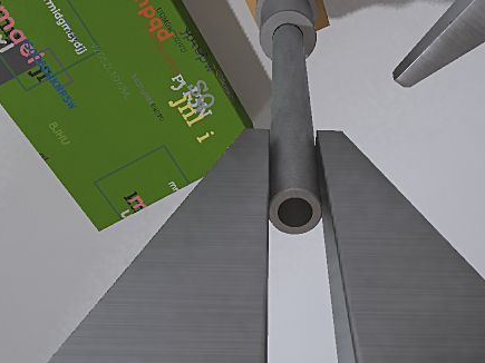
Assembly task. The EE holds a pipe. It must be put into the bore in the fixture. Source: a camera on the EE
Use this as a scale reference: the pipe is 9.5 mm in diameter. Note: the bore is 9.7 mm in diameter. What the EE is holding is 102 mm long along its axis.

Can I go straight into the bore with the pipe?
Yes. It's lined up and straight, so slide it straight in.
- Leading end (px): [288, 39]
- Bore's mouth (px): [288, 38]
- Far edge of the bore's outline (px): [289, 52]
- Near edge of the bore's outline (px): [287, 23]
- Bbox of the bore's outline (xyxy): [272, 23, 303, 53]
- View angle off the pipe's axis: 17 deg
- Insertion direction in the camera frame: [-0.02, -0.46, 0.89]
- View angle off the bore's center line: 17 deg
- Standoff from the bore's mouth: 1 mm
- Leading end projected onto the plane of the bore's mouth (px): [288, 38]
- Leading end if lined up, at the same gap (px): [288, 39]
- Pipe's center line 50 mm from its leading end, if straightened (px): [292, 99]
